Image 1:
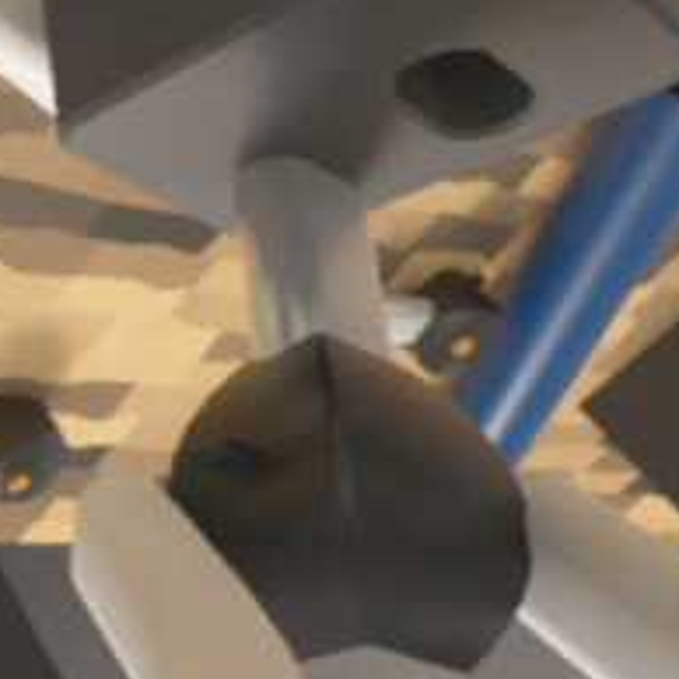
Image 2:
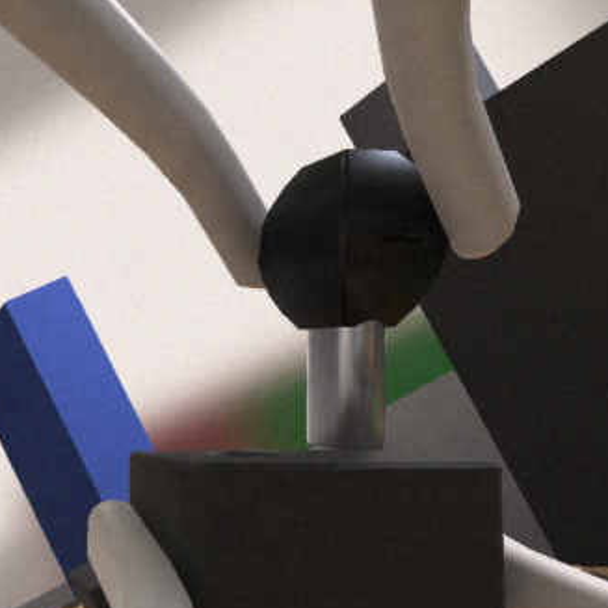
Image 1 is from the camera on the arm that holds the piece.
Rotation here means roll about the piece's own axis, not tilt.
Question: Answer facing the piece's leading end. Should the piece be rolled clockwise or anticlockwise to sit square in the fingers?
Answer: Clockwise
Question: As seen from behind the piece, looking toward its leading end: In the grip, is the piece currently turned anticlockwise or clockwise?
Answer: Clockwise
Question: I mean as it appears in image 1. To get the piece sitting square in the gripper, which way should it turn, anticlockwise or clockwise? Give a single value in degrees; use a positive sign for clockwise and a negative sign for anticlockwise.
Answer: -32
